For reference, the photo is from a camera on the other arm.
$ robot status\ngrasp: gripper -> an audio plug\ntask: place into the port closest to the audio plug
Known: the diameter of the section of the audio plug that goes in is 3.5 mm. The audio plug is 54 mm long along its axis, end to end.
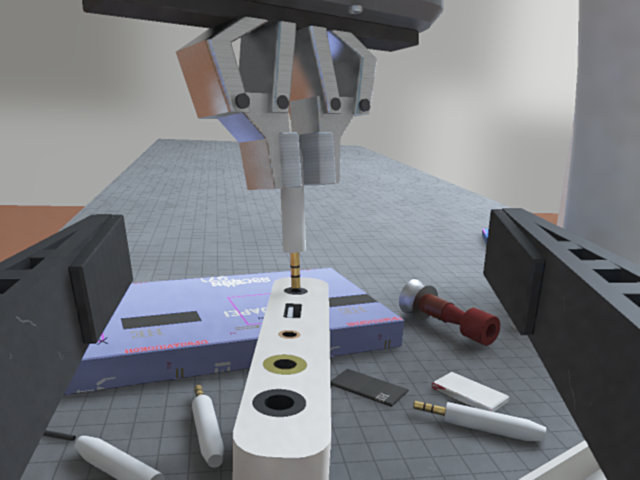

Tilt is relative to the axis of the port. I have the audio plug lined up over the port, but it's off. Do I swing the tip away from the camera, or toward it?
Away from the camera.

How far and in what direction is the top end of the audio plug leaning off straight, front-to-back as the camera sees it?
3° away from the camera

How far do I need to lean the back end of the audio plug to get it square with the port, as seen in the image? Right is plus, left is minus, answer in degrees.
5°

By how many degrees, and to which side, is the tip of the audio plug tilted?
5° to the right

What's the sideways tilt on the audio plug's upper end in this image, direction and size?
Left, 5°
